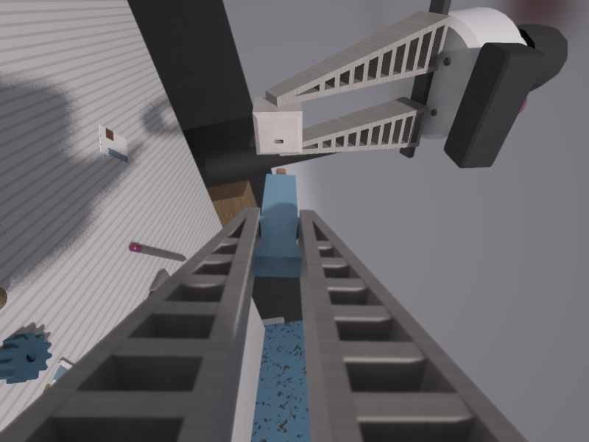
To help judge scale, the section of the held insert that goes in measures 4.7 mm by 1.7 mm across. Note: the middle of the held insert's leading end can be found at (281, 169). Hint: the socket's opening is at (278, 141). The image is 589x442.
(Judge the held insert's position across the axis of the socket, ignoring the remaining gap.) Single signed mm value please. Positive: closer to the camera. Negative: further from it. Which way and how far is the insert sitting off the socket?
-1

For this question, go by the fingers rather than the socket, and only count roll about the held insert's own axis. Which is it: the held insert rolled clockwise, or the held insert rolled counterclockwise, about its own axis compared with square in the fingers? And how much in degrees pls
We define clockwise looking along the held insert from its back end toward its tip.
Hard to tell from this view: probably between 15.0° clockwise and 14.0° counterclockwise. A closer look or another angle would help.

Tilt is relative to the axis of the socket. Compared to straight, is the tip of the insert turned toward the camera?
No

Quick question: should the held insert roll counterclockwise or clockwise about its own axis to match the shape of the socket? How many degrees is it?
Unclear from this view: somewhere between 16.0° clockwise and 13.0° counterclockwise. I'd look again from closer, or from another side.

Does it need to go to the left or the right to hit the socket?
left

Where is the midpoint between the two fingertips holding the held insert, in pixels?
(279, 225)

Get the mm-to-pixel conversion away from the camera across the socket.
1.7

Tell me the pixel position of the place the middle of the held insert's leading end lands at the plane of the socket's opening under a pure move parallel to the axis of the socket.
(281, 143)

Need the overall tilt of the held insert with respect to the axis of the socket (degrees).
9.9°
